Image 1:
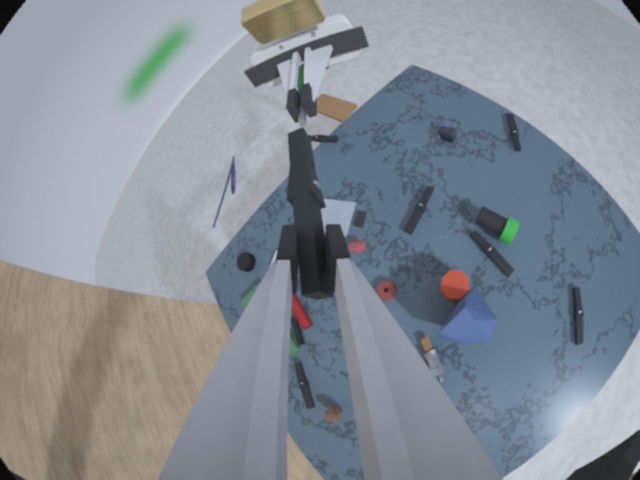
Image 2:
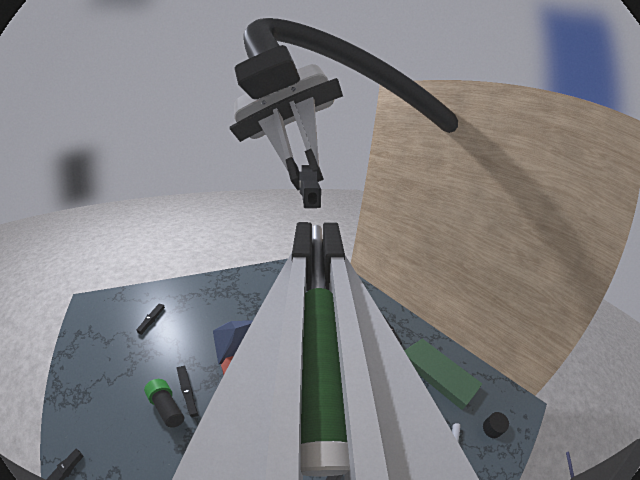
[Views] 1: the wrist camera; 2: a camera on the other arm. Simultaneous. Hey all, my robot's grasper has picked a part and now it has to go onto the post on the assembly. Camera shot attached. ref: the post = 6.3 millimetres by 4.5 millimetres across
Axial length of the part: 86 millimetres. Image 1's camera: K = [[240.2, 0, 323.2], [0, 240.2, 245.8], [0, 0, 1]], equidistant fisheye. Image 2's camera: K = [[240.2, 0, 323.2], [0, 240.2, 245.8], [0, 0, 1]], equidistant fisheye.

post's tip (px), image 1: [302, 122]
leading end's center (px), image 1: [299, 136]
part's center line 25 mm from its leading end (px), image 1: [303, 169]
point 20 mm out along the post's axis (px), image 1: [302, 142]
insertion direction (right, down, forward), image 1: [-0.04, -0.92, 0.40]
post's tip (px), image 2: [316, 231]
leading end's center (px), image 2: [312, 198]
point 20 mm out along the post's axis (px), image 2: [316, 215]
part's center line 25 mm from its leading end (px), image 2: [309, 188]
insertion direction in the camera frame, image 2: [0.03, 0.49, -0.87]
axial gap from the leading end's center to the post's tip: 23.8 mm
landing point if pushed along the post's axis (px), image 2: [312, 214]
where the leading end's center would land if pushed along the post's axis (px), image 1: [300, 112]

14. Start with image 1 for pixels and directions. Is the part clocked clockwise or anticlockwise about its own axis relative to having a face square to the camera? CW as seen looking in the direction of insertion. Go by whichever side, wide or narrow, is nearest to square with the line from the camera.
anticlockwise

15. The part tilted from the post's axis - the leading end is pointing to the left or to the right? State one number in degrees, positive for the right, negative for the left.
-5.2

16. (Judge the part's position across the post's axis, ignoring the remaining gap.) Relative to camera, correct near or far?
Far

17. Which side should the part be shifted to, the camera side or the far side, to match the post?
The far side, 8.2 mm.

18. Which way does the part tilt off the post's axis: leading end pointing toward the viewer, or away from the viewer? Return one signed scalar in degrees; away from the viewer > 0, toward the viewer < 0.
-0.3

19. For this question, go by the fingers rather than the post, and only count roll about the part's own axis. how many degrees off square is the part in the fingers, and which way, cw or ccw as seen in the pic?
24.5° ccw

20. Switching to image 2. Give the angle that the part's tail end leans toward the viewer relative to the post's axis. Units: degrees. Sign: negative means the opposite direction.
-2.5

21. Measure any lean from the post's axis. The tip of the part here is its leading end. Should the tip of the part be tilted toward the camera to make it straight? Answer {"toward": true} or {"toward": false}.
{"toward": false}
